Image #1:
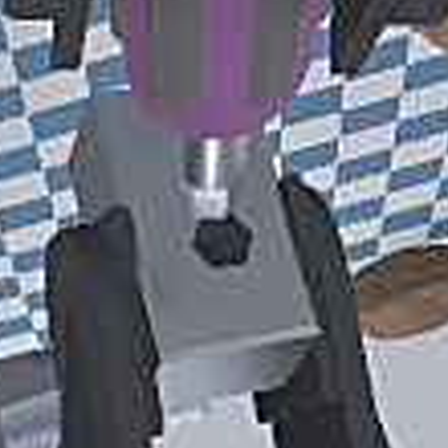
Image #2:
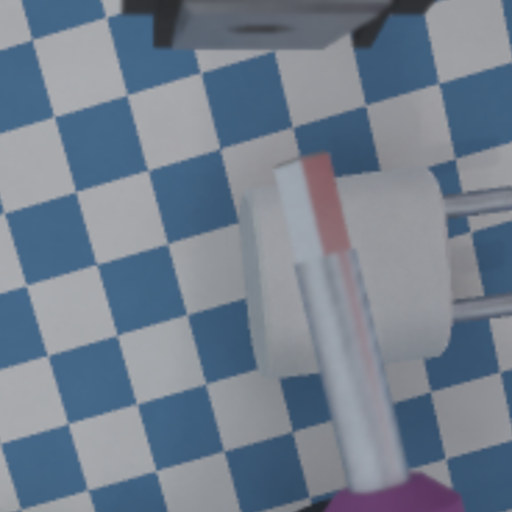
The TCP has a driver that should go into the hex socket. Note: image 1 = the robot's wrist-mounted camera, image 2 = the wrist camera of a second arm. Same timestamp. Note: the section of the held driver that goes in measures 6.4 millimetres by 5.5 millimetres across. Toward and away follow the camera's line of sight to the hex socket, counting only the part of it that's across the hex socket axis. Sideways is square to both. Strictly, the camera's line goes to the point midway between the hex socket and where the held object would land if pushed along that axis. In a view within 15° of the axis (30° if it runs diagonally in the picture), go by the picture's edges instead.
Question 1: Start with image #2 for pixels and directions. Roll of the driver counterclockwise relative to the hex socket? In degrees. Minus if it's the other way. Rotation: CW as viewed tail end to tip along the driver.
-19
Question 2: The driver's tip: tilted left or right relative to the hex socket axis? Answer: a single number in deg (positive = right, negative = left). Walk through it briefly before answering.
Tip at (301, 158)
30 mm back along its center line: (370, 446)
If it were straight, that would be at (289, 451)
The difference has a component of 79.5 px right
At about 9.68 px/mm, that's 79.5 / 9.68 = 8.2 mm
Its tail end leans asin(8.2 / 30) = 16° that way, so its tip points left
=> -16
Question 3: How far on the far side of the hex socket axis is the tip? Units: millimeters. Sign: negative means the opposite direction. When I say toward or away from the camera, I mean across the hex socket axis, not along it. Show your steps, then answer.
Image #2: tip at (301, 158), hex socket at (260, 29)
Image #1: tip at (211, 191), hex socket at (222, 240)
Let g be the gap along the axis, d the offset away from image #2's camera, and s the offset to the right in image #2
s ≈ 4.4 mm
In image #2 it looks 12.2 mm out along the axis: 0.99 g + 0.11 d = 12.2
In image #1 it looks -3.4 mm across the axis (right is positive): -0.76 d - 0.65 s = -3.4
Solving: g = 12.2 mm, d = 0.7 mm
=> 0.7
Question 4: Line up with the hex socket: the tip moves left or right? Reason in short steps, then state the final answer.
Tip at (301, 158), hex socket at (260, 29)
Gap along the axis ≈ 12.2 mm
Pushed straight in, it lands at (306, 29)
Its miss has a component of 45.4 px right
Scale that way ≈ 10.36 px/mm
Offset = 45.4 / 10.36 = 4.4 mm
=> Left
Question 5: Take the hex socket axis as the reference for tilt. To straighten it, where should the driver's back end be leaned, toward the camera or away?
It should be leaned away from the camera.
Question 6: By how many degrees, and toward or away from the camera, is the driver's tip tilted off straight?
4 degrees, away from the camera.
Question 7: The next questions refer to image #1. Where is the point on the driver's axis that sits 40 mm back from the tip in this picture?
(218, 32)
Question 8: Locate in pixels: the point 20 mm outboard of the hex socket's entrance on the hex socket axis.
(274, 146)
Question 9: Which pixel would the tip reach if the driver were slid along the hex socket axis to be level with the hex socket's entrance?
(183, 246)
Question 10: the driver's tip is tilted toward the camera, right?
no
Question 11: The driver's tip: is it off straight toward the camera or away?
Away, by 15°.
